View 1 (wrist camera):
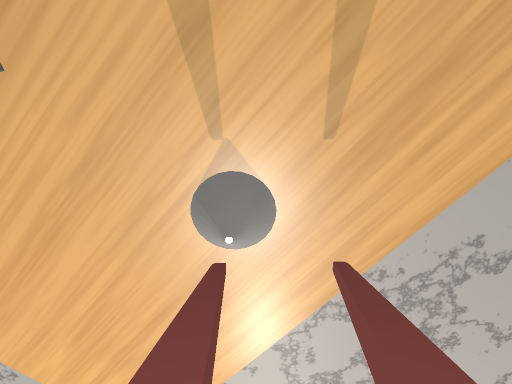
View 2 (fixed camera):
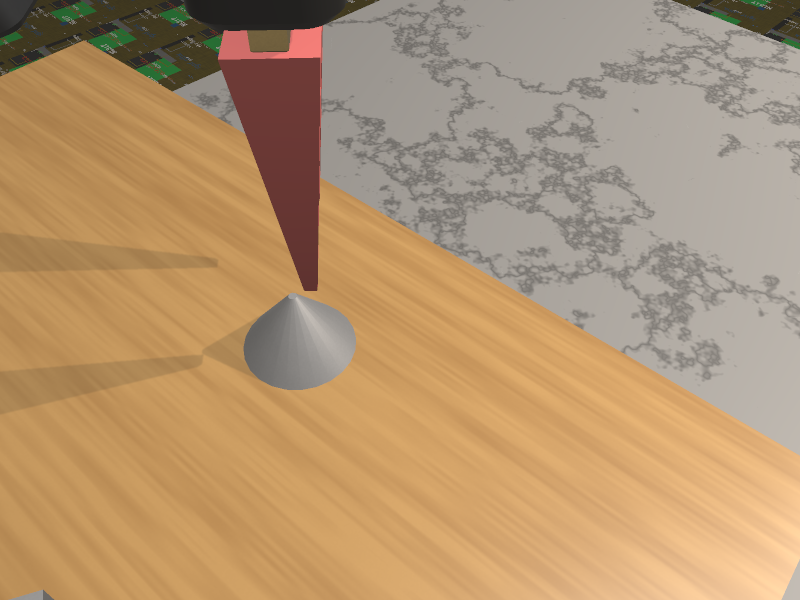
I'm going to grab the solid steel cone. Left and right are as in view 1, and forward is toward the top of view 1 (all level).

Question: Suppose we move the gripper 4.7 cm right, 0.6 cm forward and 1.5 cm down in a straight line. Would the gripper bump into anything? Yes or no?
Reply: No
